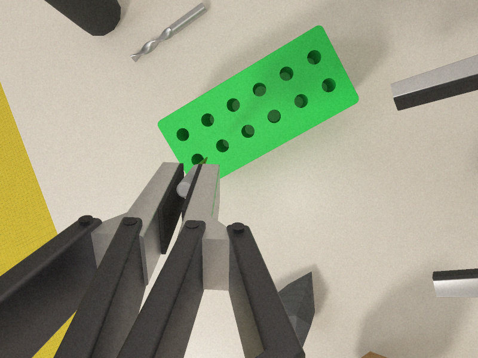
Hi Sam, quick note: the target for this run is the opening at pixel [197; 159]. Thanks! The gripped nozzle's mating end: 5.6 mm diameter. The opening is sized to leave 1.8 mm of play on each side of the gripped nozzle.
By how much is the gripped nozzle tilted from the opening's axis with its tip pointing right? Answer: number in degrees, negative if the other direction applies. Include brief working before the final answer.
Tip at (206, 157)
50 mm back along its center line: (194, 176)
If it were straight, that would be at (190, 170)
The difference has a component of 4.1 px right
At about 1.94 px/mm, that's 4.1 / 1.94 = 2.1 mm
Its back end leans asin(2.1 / 50) = 2° that way, so its tip points left
Answer: -2
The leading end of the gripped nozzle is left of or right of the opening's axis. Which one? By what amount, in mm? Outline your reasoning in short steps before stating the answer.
Tip at (206, 157), opening at (197, 159)
Gap along the axis ≈ 22.6 mm
Pushed straight in, it lands at (212, 153)
Its miss has a component of 14.9 px right
Scale that way ≈ 1.4 px/mm
Offset = 14.9 / 1.4 = 10.6 mm
Answer: 10.6 mm right
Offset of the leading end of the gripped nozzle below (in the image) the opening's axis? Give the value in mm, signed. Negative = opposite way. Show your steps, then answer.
Tip at (206, 157), opening at (197, 159)
Gap along the axis ≈ 22.6 mm
Pushed straight in, it lands at (212, 153)
Its miss has a component of 6.5 px up in the image
Scale that way ≈ 1.4 px/mm
Offset = 6.5 / 1.4 = 4.6 mm
Answer: -4.6
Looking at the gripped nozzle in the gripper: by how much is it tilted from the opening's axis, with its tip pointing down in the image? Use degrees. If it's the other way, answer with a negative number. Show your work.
Tip at (206, 157)
50 mm back along its center line: (194, 176)
If it were straight, that would be at (190, 170)
The difference has a component of 5.8 px down in the image
At about 1.93 px/mm, that's 5.8 / 1.93 = 3.0 mm
Its back end leans asin(3.0 / 50) = 3° that way, so its tip points up in the image
Answer: -3
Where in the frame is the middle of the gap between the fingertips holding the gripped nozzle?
(191, 183)
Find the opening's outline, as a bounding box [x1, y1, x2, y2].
[191, 153, 203, 166]
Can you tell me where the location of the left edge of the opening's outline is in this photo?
(191, 159)
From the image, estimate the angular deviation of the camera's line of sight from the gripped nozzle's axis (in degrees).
13
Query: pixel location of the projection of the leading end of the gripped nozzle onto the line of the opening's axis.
(190, 164)
